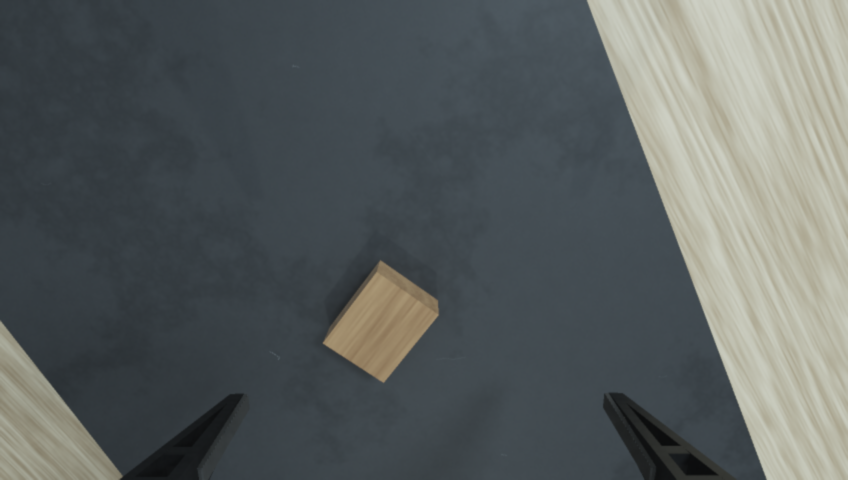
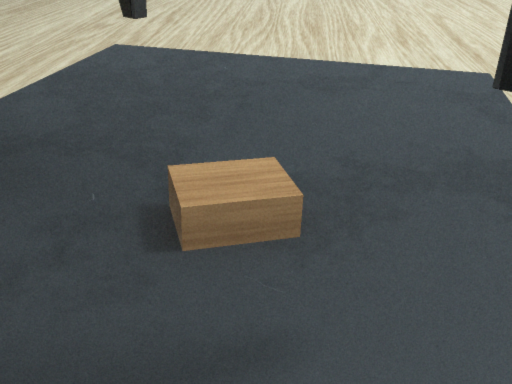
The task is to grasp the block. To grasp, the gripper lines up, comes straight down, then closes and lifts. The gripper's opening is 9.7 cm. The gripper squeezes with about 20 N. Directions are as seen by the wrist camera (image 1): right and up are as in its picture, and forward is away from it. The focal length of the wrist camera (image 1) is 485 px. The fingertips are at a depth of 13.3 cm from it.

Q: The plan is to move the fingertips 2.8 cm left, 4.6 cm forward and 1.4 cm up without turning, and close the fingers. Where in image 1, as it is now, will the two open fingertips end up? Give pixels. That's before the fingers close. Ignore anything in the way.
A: (219, 321) and (481, 321)

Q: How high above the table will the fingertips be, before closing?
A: 0.6 cm

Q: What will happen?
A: It's held firmly, and lifts cleanly.

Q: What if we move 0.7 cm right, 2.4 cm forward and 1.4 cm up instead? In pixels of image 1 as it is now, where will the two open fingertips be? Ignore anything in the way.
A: (297, 332) and (597, 331)

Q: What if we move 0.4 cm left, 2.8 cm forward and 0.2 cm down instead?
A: (268, 378) and (560, 377)

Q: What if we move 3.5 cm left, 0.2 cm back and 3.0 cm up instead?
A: (116, 291) and (474, 289)

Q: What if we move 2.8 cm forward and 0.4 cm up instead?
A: (279, 359) and (571, 358)

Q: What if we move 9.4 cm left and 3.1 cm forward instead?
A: (4, 370) and (291, 370)

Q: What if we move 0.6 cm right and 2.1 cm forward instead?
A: (291, 379) and (598, 378)
